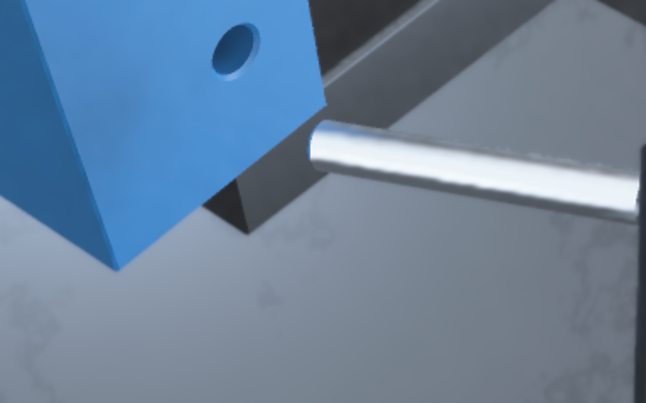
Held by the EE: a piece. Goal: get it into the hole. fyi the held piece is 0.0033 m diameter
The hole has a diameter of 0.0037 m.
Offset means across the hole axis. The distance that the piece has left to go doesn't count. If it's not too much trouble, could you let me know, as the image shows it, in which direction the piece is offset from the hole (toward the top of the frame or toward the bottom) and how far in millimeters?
Toward the bottom of the frame, 2.5 mm
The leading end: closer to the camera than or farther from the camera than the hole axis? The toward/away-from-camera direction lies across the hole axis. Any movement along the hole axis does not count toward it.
Closer
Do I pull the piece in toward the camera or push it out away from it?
Push it out away from the camera, 2.3 mm.
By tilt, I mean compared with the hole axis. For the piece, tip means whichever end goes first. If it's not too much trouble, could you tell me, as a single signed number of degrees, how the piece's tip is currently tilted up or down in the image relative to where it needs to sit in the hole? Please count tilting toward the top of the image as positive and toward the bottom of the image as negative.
-19.0°
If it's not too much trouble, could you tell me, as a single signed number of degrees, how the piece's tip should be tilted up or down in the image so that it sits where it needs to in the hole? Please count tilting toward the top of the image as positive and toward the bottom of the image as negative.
+19.0°
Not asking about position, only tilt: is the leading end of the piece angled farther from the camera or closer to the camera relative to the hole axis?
Closer
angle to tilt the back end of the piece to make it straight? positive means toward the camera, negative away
+3.1°
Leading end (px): (318, 144)
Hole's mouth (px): (236, 52)
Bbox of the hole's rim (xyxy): [215, 26, 256, 77]
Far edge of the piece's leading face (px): (329, 151)
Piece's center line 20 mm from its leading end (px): (615, 194)
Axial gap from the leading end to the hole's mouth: 10.6 mm
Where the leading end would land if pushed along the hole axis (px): (197, 72)
